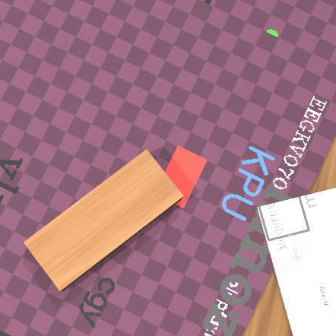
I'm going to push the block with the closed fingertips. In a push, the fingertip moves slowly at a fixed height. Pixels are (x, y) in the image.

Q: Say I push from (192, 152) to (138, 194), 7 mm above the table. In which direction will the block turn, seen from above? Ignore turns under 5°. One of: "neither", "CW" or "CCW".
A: neither
